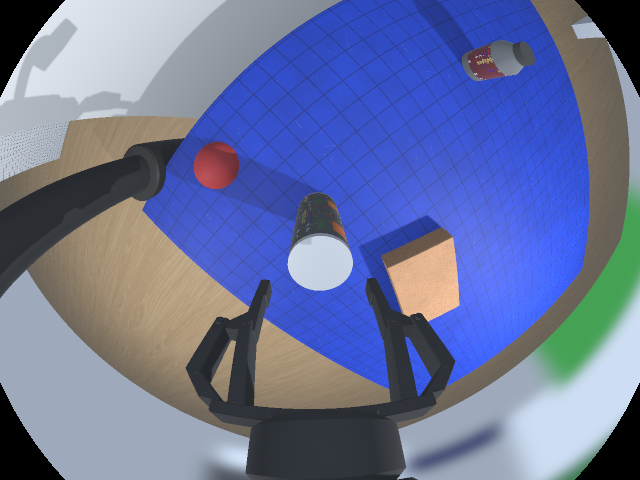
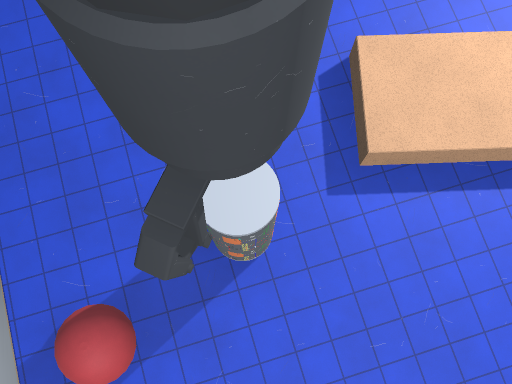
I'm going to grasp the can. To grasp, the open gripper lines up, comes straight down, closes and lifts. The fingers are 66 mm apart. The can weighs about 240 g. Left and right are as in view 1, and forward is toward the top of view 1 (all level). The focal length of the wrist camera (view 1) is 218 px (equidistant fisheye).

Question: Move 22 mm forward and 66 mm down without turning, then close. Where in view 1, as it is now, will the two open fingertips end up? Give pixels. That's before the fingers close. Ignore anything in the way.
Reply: (281, 220) and (353, 220)

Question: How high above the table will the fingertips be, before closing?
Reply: 98 mm

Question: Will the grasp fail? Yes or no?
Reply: Yes

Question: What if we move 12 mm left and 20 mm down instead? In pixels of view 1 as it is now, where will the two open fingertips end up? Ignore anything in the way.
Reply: (260, 270) and (345, 269)

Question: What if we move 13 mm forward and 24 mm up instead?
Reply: (262, 294) and (376, 292)

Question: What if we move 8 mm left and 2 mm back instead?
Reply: (260, 288) and (354, 287)

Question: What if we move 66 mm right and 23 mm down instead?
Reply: (360, 266) and (433, 263)
